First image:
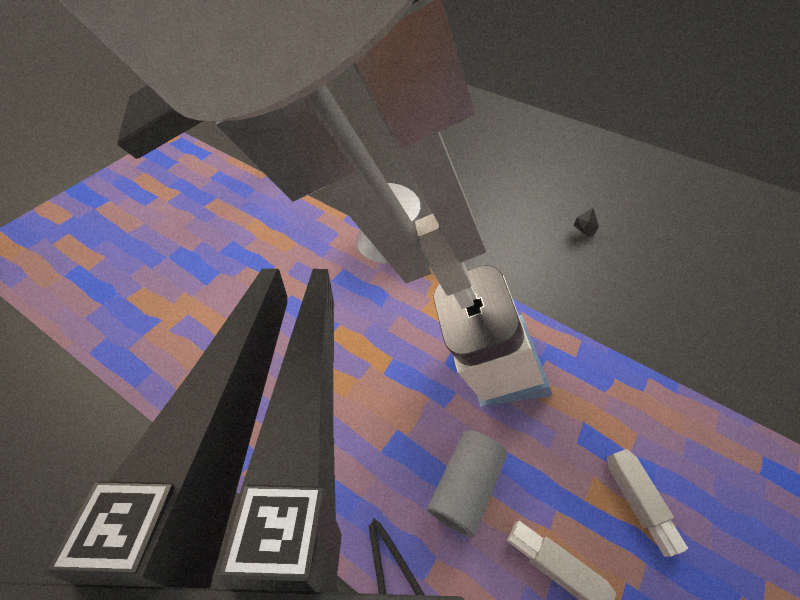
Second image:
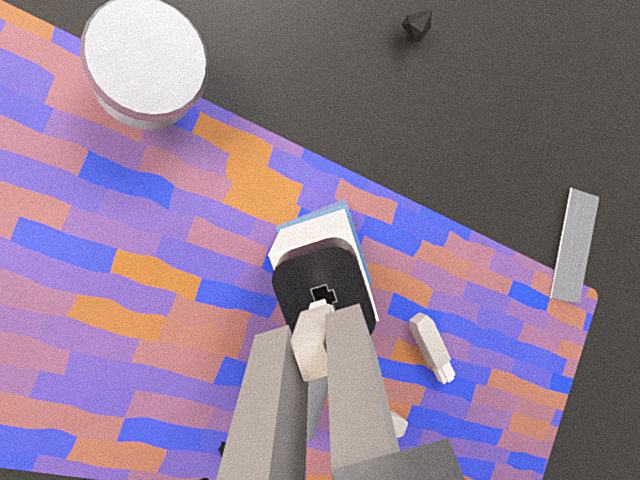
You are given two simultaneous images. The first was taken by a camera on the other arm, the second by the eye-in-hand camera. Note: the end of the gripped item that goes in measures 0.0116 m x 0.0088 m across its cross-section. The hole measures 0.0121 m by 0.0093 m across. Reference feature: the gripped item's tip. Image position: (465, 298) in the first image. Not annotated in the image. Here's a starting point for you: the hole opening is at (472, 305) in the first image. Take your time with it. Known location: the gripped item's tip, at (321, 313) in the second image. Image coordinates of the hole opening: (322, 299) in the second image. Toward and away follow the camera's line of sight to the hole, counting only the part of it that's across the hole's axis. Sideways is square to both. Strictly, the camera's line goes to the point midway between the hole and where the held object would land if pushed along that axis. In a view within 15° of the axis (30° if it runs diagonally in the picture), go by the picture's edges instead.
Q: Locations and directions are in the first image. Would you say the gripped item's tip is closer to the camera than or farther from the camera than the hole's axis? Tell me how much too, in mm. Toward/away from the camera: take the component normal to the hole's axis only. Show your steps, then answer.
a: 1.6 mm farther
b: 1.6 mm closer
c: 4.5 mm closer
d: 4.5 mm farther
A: The first image: tip at (465, 298), hole at (472, 305)
The second image: tip at (321, 313), hole at (322, 299)
Let g be the gap along the axis, d the offset away from the first image's camera, and s the offset to the right in the first image
s ≈ -1.3 mm
In the first image it looks 4.7 mm out along the axis: 0.51 g + 0.86 d = 4.7
In the second image it looks 6.2 mm out along the axis: 0.36 g - 0.81 d - 0.46 s = 6.2
Solving: g = 11.9 mm, d = -1.6 mm
=> b
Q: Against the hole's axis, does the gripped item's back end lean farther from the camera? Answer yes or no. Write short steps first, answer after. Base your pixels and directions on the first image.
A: Tip at (465, 298)
50 mm back along its center line: (431, 233)
If it were straight, that would be at (434, 243)
The difference has a component of 10.7 px farther from the camera
At about 1.75 px/mm, that's 10.7 / 1.75 = 6.1 mm
Its back end leans asin(6.1 / 50) = 7° that way, so its tip points closer to the camera
=> yes
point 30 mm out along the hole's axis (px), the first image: (456, 277)
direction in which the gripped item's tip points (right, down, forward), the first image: [0.41, 0.56, 0.72]
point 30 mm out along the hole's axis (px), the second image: (322, 326)
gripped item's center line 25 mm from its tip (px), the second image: (318, 331)
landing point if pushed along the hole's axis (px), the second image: (322, 303)
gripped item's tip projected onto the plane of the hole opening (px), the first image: (471, 309)
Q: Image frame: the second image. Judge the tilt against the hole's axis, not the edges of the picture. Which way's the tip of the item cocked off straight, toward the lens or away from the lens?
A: Away
